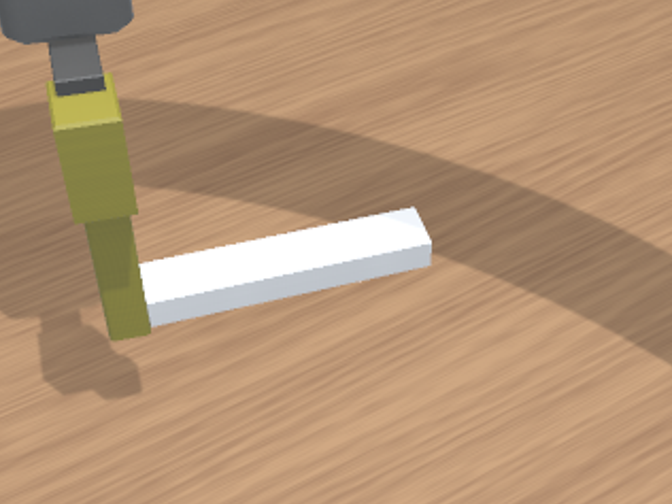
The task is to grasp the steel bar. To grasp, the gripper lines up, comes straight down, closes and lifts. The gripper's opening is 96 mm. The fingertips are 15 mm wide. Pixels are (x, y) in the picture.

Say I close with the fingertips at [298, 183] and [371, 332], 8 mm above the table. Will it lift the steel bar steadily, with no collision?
Yes
